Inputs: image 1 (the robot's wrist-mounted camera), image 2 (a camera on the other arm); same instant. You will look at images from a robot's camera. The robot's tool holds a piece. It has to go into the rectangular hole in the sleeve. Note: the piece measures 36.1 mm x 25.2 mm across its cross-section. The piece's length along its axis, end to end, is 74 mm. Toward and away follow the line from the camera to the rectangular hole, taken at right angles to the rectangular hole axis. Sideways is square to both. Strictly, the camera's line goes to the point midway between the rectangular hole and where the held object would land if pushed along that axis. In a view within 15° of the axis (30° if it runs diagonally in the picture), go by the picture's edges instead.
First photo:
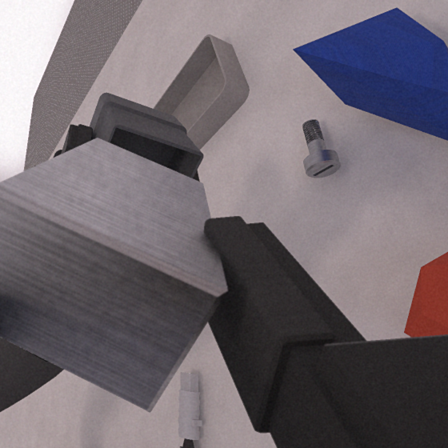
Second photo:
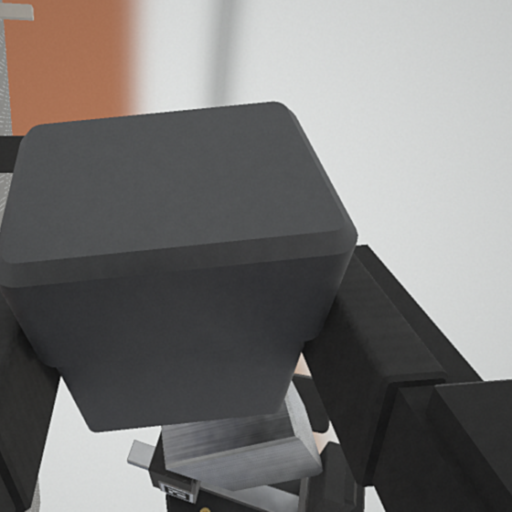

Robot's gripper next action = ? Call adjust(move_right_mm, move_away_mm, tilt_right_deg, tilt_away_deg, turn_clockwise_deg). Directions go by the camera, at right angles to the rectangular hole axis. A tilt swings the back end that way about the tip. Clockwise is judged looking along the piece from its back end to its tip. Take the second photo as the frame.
adjust(-10.2, -2.3, -18, -9, -1)

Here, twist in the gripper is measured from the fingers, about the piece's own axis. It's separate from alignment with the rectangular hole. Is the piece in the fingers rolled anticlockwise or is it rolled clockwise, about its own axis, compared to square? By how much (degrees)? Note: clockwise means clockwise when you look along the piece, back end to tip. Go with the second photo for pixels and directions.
26° clockwise
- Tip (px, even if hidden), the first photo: (133, 194)
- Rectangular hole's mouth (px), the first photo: (146, 171)
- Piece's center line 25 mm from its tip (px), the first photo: (122, 216)
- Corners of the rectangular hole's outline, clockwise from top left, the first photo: (116, 127), (201, 156), (173, 210), (93, 186)
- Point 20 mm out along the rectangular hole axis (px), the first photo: (156, 193)
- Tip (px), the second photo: (220, 404)
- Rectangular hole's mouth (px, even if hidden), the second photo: (178, 358)
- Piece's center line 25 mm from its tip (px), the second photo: (241, 423)
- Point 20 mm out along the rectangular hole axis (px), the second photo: (180, 396)
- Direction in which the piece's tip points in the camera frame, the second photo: [-0.37, -0.51, -0.77]
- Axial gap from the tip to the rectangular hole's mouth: 29.4 mm
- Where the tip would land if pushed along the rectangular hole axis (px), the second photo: (225, 351)
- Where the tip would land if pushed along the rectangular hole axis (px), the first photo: (123, 162)

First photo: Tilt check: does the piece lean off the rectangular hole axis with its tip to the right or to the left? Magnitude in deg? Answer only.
10° right

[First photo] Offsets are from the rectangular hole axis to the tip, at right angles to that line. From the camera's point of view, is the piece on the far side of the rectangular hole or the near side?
The near side
